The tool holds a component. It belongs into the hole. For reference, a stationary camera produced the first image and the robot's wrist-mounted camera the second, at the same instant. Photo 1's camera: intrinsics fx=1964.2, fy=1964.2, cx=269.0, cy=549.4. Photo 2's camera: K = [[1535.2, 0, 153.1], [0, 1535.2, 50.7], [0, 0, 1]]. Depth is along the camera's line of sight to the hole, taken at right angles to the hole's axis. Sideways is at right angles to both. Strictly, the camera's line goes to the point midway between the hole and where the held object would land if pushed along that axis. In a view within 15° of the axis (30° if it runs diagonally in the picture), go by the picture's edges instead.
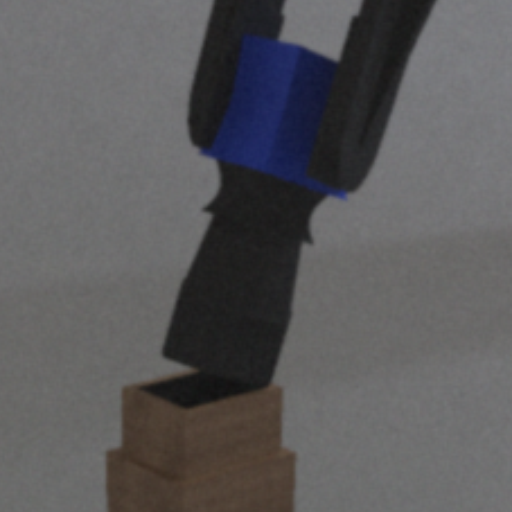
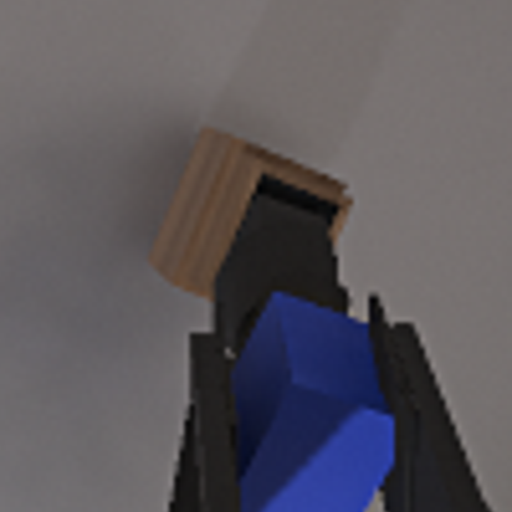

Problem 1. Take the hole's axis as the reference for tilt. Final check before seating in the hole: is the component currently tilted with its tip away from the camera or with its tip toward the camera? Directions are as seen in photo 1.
It is tilted with its tip 16° toward the camera.

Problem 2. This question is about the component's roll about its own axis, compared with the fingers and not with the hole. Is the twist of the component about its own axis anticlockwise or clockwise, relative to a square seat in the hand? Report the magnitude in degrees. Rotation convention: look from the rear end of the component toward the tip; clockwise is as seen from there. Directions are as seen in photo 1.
Clockwise, 25°

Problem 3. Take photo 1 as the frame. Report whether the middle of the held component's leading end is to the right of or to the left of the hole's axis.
Right

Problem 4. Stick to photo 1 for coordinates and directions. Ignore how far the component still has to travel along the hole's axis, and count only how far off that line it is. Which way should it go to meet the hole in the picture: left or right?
Left

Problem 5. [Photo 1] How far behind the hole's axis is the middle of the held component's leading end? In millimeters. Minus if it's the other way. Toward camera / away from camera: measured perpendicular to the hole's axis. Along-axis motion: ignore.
-1.1
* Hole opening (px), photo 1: x=202, y=387
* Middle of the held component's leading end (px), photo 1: x=215, y=372
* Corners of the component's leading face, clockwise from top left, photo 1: x=162, y=357, x=224, y=371, x=267, y=387, x=206, y=373
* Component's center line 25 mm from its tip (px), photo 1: x=255, y=238
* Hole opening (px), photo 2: x=278, y=244
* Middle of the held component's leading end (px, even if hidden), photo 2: x=268, y=248
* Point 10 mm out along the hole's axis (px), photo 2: x=293, y=254
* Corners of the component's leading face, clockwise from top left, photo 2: x=256, y=193, x=322, y=217, x=279, y=301, x=214, y=278
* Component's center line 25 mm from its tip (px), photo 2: x=285, y=332
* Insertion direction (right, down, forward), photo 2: [-0.16, -0.02, 0.99]
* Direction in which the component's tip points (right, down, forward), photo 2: [-0.03, -0.37, 0.93]
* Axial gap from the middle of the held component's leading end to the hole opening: 3.2 mm
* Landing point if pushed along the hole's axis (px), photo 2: x=263, y=245
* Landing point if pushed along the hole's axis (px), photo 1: x=215, y=389
